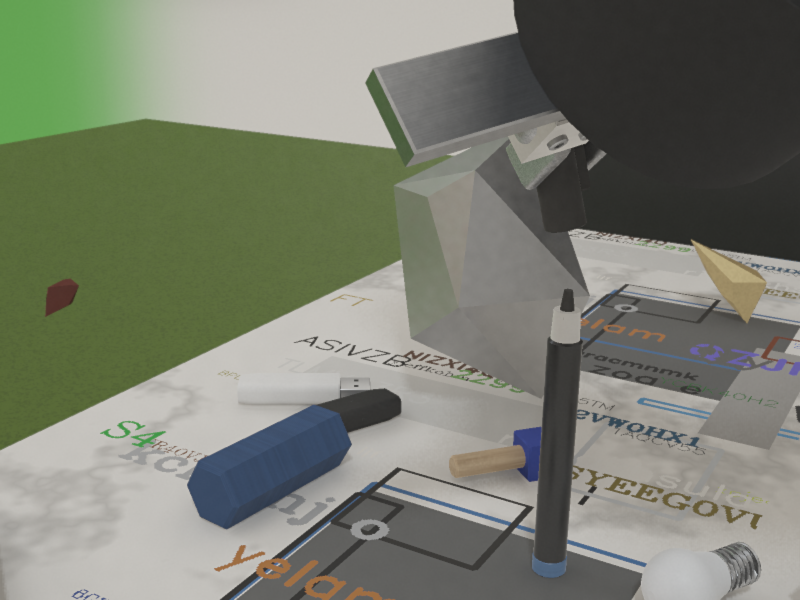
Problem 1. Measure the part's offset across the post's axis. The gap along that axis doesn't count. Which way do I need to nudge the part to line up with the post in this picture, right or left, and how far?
Right, 1.9 mm

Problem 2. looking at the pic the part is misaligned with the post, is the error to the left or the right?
to the left

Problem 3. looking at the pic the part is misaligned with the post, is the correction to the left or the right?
to the right

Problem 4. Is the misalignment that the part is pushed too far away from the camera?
No

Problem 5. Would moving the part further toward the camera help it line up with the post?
No

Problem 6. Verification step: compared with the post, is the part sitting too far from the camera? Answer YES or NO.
NO

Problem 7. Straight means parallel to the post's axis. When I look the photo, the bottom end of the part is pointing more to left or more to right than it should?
right

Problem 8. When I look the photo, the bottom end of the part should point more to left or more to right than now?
left

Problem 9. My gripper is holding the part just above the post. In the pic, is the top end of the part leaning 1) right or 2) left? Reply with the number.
2
